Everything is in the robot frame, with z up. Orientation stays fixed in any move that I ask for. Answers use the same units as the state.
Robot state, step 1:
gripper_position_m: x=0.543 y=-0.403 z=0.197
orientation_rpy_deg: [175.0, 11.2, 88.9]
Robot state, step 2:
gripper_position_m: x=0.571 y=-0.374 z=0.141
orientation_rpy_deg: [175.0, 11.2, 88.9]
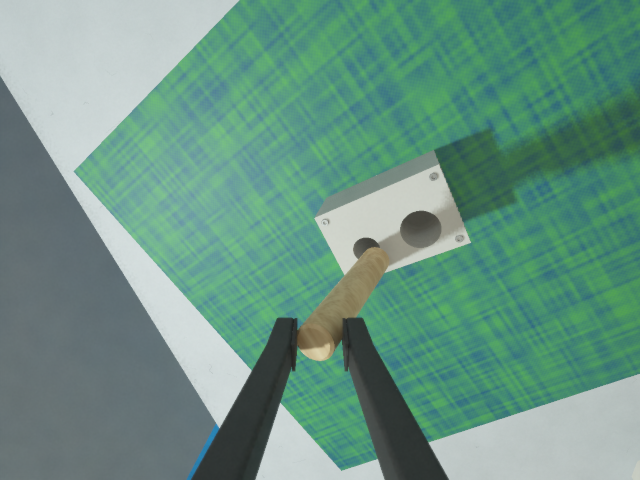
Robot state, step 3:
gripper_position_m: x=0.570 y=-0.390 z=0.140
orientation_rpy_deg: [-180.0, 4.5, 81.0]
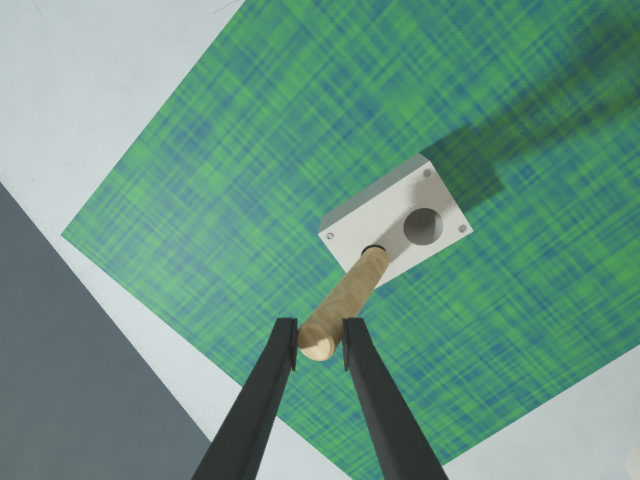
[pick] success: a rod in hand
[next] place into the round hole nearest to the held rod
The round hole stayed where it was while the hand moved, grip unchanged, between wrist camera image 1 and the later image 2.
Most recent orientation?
[-180.0, 4.5, 81.0]
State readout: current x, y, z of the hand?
x=0.570 y=-0.390 z=0.140
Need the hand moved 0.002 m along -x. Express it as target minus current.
x=-0.002 y=0.000 z=0.000
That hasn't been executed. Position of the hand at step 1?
x=0.543 y=-0.403 z=0.197
